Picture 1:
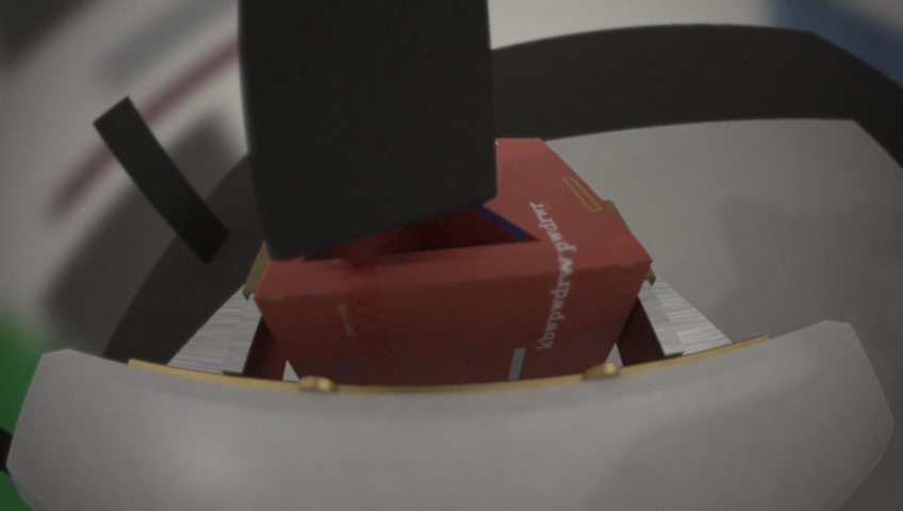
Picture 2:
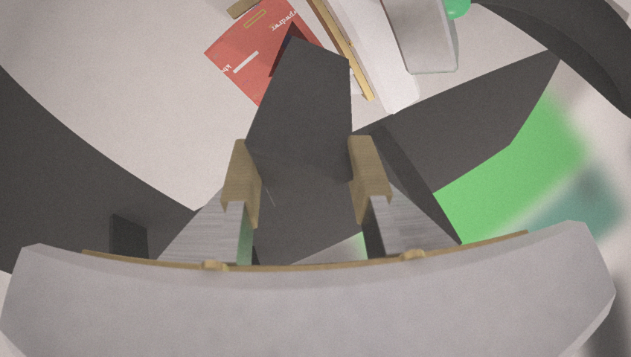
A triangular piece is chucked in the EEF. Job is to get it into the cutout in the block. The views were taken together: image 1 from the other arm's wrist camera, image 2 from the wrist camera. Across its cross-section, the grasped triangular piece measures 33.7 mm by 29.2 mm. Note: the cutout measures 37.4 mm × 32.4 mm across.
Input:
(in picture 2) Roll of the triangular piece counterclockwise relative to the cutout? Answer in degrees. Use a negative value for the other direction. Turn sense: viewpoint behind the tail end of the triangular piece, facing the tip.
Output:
32
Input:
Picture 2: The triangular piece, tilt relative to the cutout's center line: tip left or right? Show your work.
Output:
Tip at [314, 60]
50 mm back along its center line: [303, 111]
If it were straight, that would be at [330, 94]
The difference has a component of 31.1 px left
At about 2.51 px/mm, that's 31.1 / 2.51 = 12.4 mm
Its tail end leans asin(12.4 / 50) = 14° that way, so its tip points right
=> right
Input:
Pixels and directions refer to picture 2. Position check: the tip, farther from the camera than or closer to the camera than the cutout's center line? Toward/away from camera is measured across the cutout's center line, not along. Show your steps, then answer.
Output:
Picture 2: tip at [314, 60], cutout at [296, 55]
Picture 1: tip at [370, 216], cutout at [418, 214]
Let g be the gap along the axis, d the offset away from picture 2's camera, and s the offset to the right in picture 2
s ≈ 8.8 mm
In picture 2 it looks 4.7 mm out along the axis: 0.26 g + 0.96 d - 0.11 s = 4.7
In picture 1 it looks 0.3 mm out along the axis: 0.86 g + 0.15 d - 0.49 s = 0.3
Solving: g = 4.5 mm, d = 4.7 mm
=> farther
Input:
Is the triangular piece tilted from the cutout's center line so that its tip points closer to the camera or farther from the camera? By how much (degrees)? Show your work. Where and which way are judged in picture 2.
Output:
Tip at [314, 60]
50 mm back along its center line: [303, 111]
If it were straight, that would be at [330, 94]
The difference has a component of 9.9 px farther from the camera
At about 2.2 px/mm, that's 9.9 / 2.2 = 4.5 mm
Its tail end leans asin(4.5 / 50) = 5° that way, so its tip points closer to the camera
=> closer, 5°
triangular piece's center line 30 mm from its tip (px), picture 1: [352, 15]
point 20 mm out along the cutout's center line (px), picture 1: [410, 99]
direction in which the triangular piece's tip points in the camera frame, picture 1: [0.06, 0.92, 0.39]
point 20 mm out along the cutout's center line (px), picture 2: [298, 65]
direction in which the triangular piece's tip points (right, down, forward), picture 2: [0.09, -0.80, 0.59]
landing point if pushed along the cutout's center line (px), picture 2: [313, 58]
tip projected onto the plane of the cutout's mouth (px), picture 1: [374, 240]
